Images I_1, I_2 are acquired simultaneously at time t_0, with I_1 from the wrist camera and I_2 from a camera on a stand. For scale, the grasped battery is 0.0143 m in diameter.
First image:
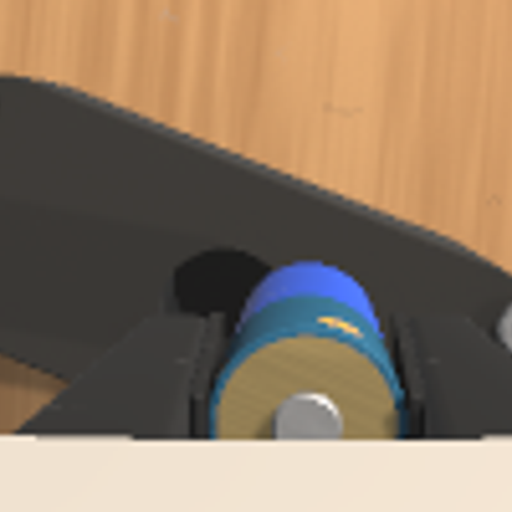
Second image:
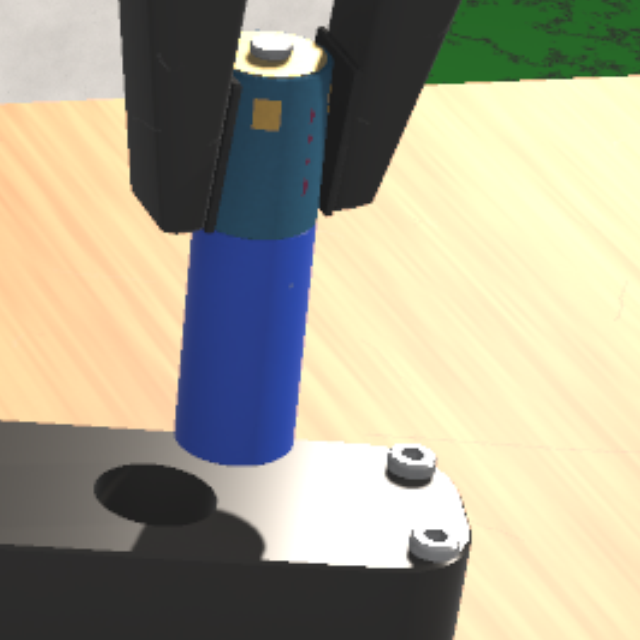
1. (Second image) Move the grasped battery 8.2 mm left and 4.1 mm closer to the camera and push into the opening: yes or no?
No. Tilt the grasped battery's back end 3° right, pivoting on its tip. Then make that move, and slide it straight in.
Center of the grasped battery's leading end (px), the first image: (308, 328)
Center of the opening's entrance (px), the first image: (224, 314)
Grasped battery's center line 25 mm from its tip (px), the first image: (307, 367)
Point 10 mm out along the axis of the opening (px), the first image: (222, 327)
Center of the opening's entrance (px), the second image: (155, 494)
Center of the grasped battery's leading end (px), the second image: (233, 439)
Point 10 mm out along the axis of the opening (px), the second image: (165, 421)
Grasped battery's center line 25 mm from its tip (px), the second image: (251, 251)
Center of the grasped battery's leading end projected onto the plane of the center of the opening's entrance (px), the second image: (226, 487)
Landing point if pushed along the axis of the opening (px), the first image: (305, 319)
